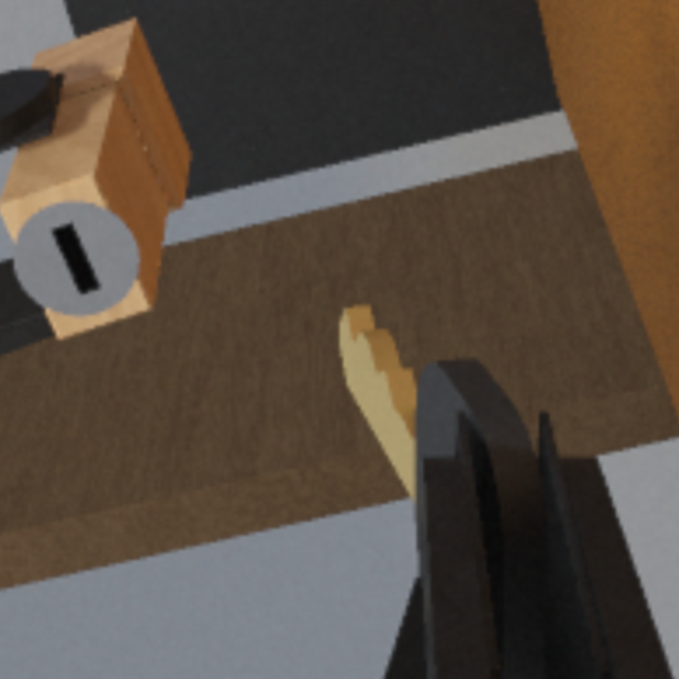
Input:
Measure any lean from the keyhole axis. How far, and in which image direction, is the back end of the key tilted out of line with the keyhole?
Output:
11° to the right

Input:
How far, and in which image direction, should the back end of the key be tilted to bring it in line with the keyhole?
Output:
11° to the left

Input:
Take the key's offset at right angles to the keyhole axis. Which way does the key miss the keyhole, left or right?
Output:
right

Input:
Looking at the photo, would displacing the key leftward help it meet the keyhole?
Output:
Yes

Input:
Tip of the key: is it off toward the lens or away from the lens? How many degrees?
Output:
Away from the lens, 5°

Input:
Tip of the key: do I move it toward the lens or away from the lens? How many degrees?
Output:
Toward the lens, 5°

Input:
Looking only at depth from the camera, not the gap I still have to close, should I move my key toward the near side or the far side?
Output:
Toward the far side.

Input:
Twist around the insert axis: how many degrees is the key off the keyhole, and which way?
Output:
19°, clockwise

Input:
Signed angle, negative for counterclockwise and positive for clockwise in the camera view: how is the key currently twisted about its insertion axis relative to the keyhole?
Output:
19°

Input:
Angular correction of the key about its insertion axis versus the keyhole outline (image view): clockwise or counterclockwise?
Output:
counterclockwise
